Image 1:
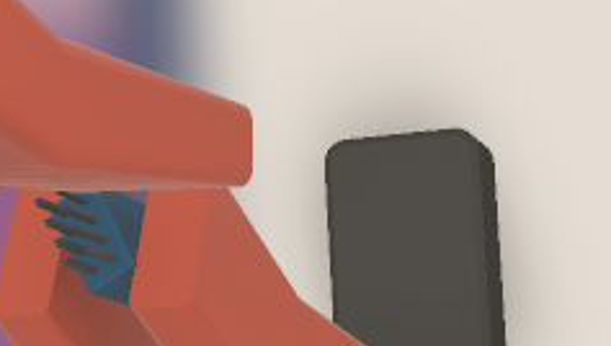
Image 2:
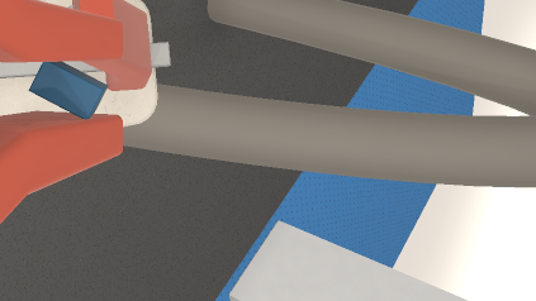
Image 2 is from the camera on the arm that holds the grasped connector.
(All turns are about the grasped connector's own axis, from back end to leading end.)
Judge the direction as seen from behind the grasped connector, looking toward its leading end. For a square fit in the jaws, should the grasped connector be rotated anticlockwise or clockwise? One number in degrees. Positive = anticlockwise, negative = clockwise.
27

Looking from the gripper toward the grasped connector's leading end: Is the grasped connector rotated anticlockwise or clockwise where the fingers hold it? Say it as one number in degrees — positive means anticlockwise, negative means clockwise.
-27

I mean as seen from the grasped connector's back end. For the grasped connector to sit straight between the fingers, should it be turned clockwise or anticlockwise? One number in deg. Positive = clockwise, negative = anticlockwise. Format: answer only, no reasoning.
-27

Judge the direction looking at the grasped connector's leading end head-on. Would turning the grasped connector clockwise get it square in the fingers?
Yes
